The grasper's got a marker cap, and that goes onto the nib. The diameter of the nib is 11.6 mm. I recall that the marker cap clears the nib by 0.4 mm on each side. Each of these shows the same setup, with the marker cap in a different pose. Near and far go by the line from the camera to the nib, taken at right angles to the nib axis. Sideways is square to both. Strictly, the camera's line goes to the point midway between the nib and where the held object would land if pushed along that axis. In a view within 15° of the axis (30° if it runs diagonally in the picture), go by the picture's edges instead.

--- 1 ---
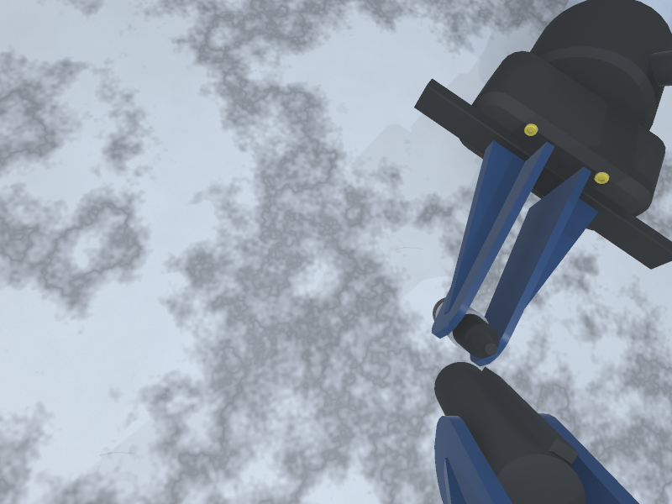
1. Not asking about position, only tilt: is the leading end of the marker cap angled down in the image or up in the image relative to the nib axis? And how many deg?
0°

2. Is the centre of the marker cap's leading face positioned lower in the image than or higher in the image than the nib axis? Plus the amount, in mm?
10.8 mm lower
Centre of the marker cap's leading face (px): (460, 387)
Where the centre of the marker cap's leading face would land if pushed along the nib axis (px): (460, 386)

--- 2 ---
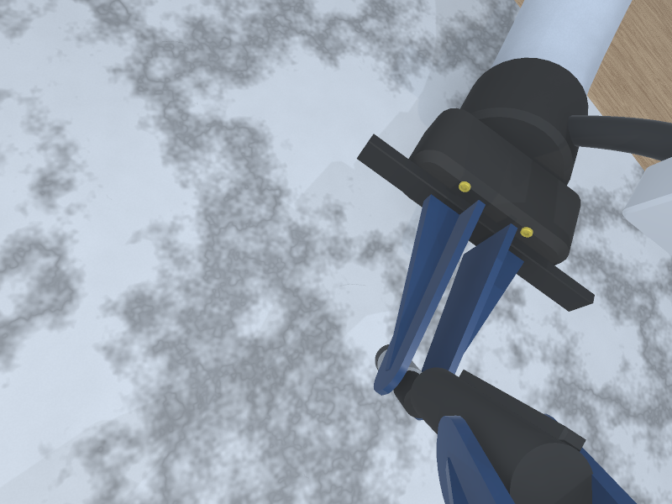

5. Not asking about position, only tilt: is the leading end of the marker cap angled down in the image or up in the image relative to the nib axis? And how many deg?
3° down

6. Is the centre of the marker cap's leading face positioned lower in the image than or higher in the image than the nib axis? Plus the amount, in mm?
9.1 mm higher
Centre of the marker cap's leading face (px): (435, 393)
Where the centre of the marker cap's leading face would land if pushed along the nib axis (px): (427, 384)

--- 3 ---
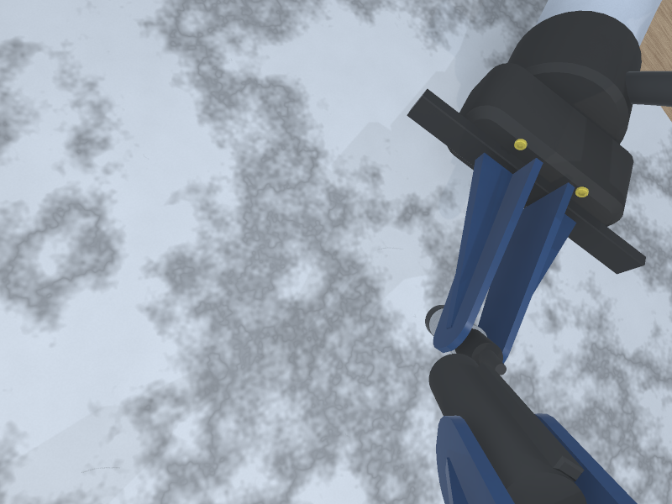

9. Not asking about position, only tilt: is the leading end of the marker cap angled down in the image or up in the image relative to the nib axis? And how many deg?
2° up
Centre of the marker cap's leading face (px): (455, 378)
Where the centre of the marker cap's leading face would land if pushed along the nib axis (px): (447, 369)

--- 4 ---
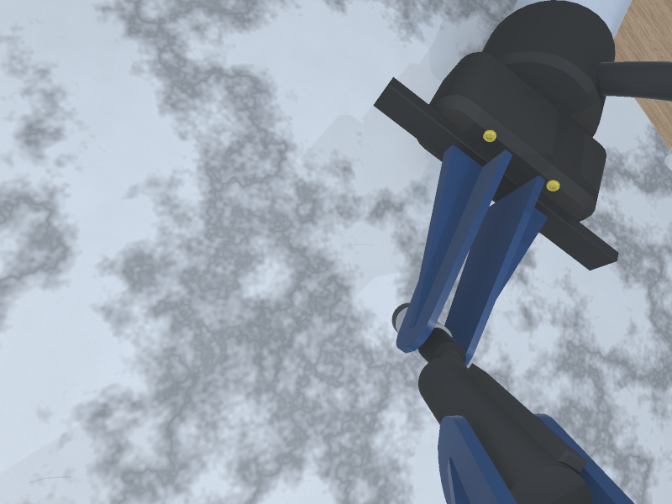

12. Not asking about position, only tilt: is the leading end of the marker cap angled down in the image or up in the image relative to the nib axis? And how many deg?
0°

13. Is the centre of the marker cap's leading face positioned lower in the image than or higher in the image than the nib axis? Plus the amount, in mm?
2.9 mm lower
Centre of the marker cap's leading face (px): (444, 381)
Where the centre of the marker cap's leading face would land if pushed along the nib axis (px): (443, 381)

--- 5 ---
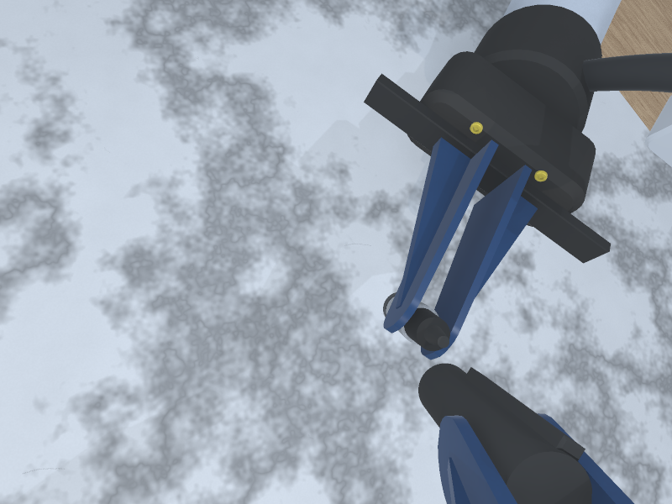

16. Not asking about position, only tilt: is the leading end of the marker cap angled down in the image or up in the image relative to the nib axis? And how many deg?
1° down

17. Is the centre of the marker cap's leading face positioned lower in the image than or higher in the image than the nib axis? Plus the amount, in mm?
13.0 mm lower
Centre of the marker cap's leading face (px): (444, 389)
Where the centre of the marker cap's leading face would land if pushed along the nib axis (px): (442, 387)

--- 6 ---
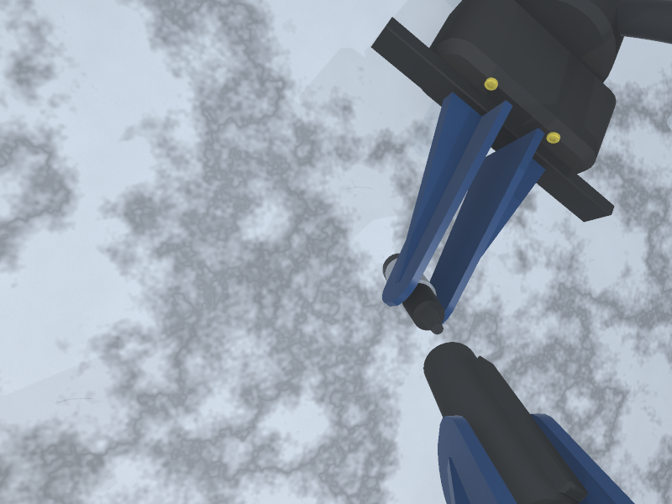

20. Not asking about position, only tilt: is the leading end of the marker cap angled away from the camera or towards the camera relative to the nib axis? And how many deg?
1° away

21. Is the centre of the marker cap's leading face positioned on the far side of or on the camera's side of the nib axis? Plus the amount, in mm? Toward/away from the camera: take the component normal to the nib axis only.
4.6 mm to the far side
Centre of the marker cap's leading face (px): (449, 365)
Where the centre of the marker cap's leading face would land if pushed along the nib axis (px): (437, 344)

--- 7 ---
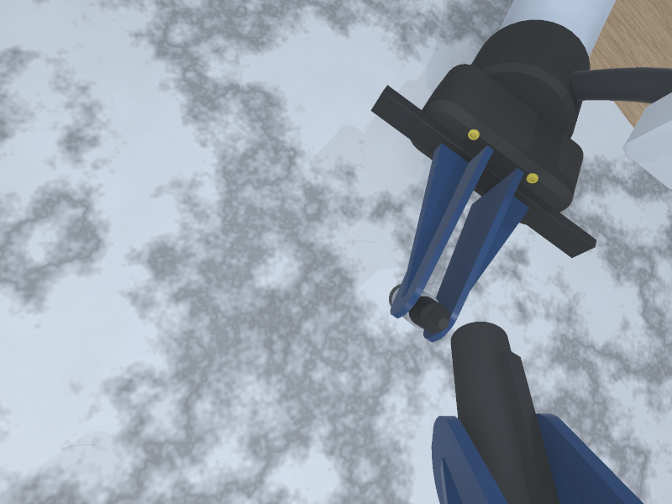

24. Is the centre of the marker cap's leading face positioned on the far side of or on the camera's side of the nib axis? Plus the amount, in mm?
1.5 mm to the far side
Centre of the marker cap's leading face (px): (478, 341)
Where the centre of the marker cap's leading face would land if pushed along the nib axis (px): (449, 323)

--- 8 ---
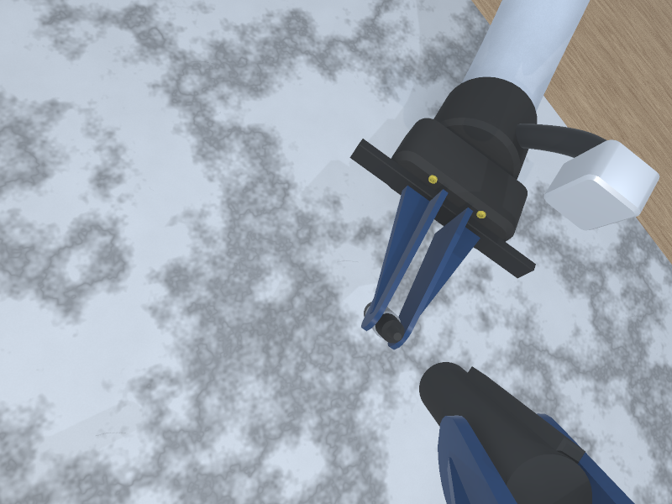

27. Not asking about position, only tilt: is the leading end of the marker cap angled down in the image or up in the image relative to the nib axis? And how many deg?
0°

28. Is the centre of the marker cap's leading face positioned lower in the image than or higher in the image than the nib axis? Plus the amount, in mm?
0.0 mm
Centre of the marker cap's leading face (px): (444, 387)
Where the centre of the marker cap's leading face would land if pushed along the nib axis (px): (397, 336)
